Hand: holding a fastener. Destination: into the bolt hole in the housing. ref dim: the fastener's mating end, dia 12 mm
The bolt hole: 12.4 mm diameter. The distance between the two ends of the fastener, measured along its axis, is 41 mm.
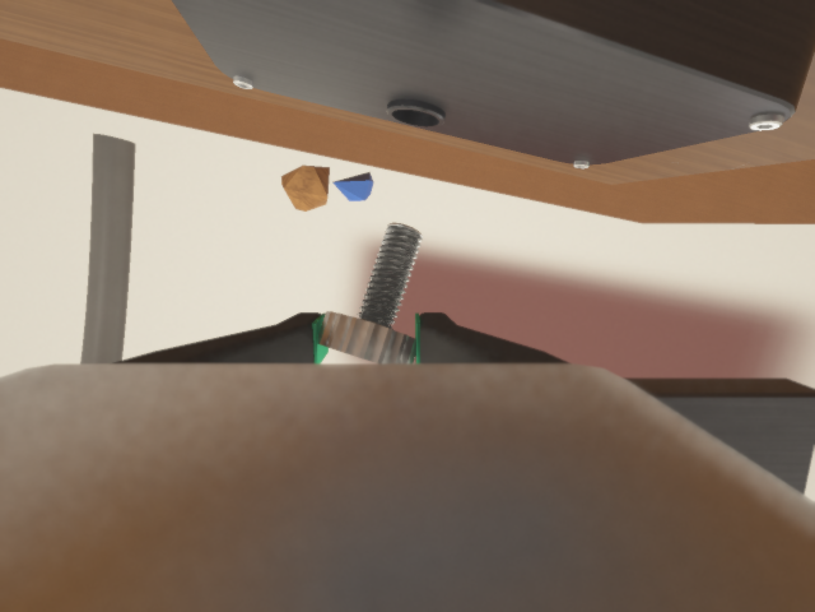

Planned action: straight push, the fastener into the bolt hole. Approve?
Not yet. Swing the fastener's rear end 9° right and 18° away from the camera, pivoting on its leading end. Move the fastener 2.0 mm left and 15.0 mm toward the camera. Then guide it straight in.
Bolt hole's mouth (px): x=415, y=118
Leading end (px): x=405, y=230
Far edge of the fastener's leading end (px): x=403, y=236
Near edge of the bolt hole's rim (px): x=416, y=110
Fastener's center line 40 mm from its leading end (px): x=363, y=356
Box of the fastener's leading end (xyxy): [387, 222, 423, 239]
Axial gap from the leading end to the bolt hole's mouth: 28.0 mm
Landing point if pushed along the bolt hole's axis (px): x=420, y=135
